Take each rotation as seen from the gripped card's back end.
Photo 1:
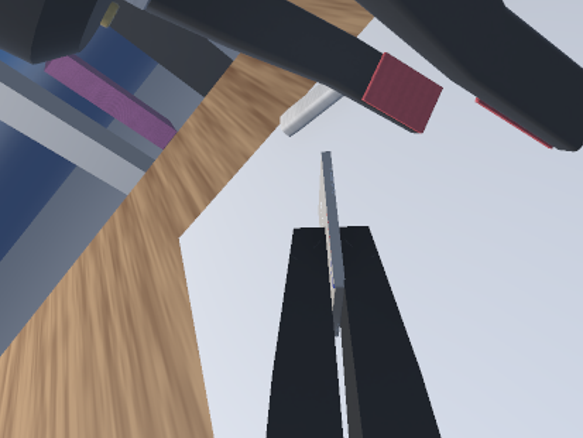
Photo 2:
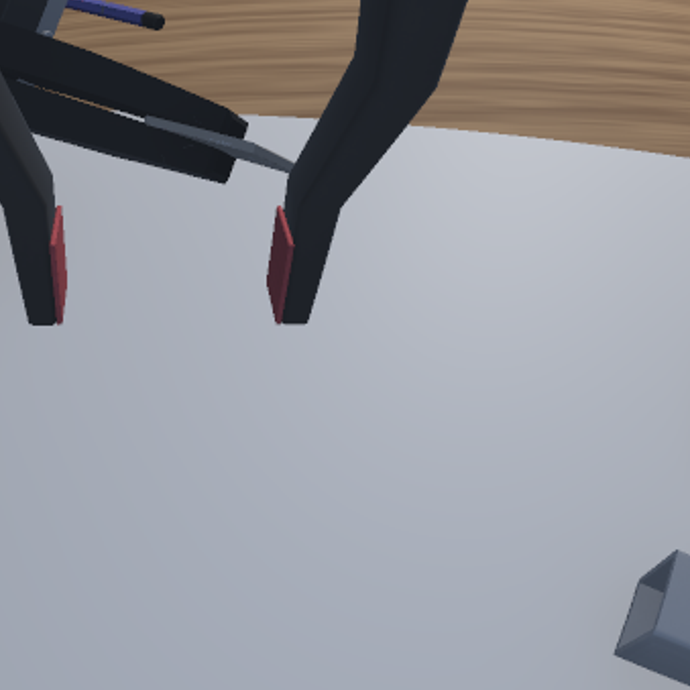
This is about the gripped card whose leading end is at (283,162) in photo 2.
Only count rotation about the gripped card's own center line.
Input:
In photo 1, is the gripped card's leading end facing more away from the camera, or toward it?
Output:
away
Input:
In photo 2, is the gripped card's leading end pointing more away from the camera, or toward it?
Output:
toward
